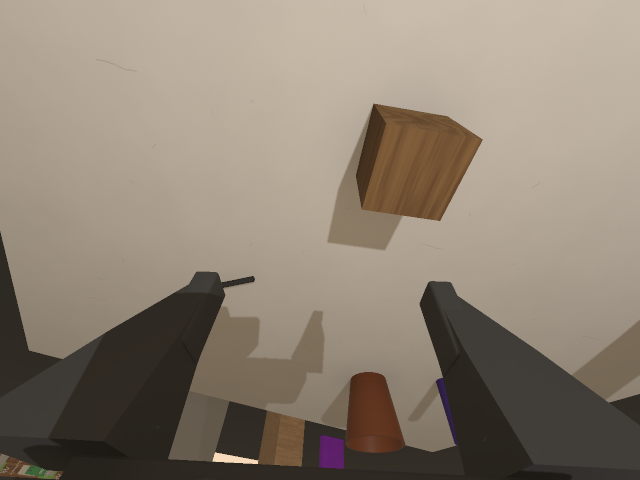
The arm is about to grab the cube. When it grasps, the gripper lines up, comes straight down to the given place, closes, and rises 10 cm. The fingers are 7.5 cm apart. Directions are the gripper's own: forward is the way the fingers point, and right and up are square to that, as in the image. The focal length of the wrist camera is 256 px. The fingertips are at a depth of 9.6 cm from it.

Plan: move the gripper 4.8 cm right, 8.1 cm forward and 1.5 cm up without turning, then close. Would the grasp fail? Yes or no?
No

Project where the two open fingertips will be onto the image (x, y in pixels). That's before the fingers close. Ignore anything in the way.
[345, 165] and [474, 170]

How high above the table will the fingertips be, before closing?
3.1 cm

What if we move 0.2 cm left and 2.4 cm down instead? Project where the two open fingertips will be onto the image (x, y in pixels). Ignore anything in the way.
[229, 321] and [402, 329]

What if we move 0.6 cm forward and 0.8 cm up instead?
[223, 258] and [424, 267]

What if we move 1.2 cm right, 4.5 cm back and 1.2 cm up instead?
[193, 409] and [555, 428]

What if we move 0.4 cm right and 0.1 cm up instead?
[231, 282] and [434, 290]

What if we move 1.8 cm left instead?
[174, 282] and [373, 290]

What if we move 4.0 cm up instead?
[192, 186] and [462, 196]

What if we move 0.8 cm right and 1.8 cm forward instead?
[255, 253] and [431, 261]

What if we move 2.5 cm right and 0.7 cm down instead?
[288, 299] and [481, 308]
